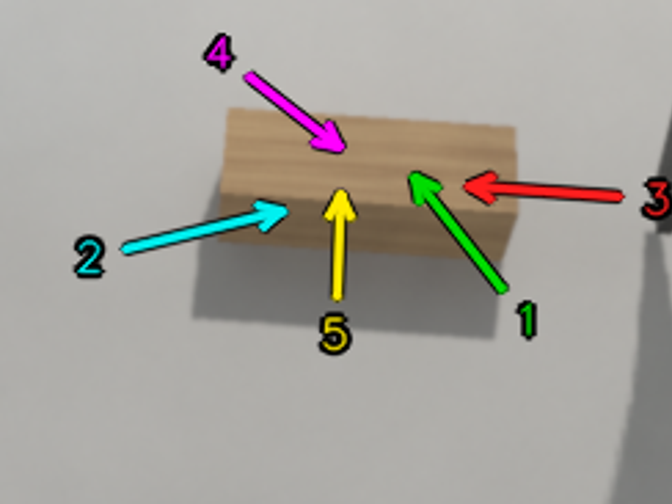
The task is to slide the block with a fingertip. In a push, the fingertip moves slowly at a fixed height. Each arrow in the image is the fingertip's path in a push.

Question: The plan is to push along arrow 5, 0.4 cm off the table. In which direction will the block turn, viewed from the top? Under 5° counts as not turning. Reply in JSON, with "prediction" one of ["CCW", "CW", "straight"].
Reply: {"prediction": "CW"}
